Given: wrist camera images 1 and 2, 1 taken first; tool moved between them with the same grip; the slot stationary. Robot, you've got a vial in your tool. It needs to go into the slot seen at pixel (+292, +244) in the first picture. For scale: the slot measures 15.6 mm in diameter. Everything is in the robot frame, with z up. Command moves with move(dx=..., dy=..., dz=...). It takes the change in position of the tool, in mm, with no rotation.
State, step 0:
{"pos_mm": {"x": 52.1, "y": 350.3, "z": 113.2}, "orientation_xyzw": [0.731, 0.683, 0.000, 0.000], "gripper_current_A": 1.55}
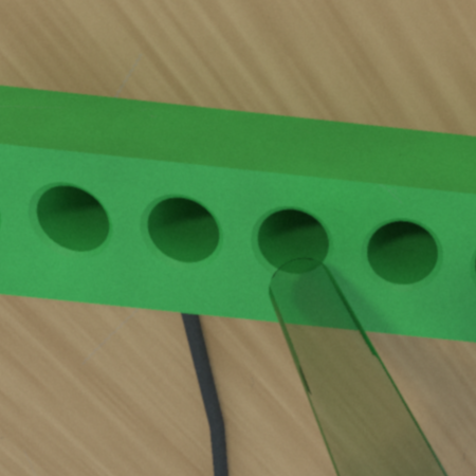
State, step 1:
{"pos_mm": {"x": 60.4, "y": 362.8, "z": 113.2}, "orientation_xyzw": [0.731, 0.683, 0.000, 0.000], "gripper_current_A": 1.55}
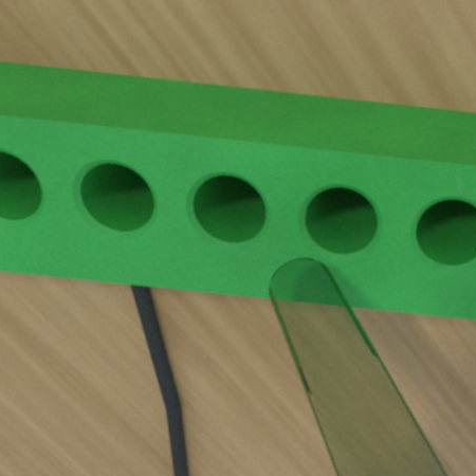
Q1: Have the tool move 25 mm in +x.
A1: move(dx=25.0, dy=0.0, dz=0.0)

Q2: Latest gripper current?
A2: 1.55 A

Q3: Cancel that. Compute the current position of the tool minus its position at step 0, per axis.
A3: {"x": 8.3, "y": 12.5, "z": 0.0}

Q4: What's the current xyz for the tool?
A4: {"x": 60.4, "y": 362.8, "z": 113.2}
